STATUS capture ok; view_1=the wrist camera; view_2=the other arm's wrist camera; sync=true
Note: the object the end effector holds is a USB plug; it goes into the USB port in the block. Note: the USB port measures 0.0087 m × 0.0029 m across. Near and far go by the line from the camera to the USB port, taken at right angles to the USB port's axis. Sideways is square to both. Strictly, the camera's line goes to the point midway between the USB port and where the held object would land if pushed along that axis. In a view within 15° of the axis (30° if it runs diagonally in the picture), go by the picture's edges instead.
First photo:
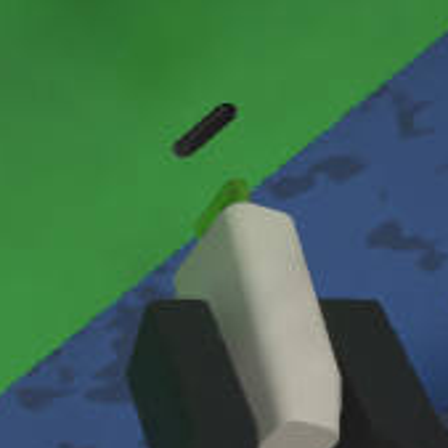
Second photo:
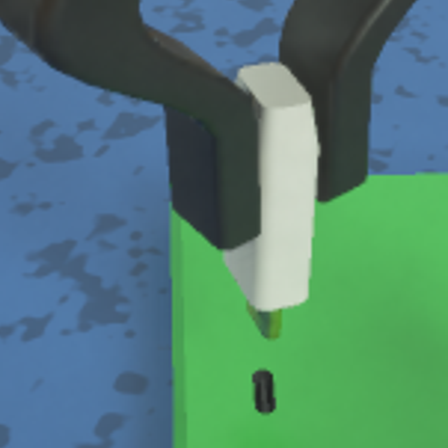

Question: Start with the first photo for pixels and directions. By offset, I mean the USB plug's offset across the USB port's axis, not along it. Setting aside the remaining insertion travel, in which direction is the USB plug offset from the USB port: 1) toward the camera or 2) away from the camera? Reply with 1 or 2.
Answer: 2

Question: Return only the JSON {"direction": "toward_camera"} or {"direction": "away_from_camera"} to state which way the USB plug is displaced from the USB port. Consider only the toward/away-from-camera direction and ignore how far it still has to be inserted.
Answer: {"direction": "away_from_camera"}

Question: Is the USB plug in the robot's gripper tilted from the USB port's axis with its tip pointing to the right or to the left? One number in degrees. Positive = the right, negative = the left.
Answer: +4

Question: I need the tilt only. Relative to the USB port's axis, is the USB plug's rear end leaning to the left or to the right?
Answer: Left

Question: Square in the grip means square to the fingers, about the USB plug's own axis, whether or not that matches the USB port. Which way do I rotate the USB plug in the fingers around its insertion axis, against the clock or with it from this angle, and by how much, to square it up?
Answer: Against the clock, 15°

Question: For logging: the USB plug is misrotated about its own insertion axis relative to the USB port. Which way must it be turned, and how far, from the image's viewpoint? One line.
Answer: clockwise 18 degrees

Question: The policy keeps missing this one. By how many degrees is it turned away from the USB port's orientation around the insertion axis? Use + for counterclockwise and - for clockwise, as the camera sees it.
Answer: 18°
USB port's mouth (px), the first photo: (204, 130)
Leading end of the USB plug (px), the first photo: (220, 205)
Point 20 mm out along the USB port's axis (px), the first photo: (248, 248)
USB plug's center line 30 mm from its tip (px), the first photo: (273, 416)
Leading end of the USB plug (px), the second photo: (263, 322)
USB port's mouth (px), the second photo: (264, 391)
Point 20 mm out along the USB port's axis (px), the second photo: (264, 281)
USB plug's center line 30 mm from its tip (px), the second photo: (272, 124)
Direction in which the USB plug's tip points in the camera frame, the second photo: [-0.04, 0.74, 0.67]
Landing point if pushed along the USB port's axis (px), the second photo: (263, 384)
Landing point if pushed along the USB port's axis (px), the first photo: (195, 139)
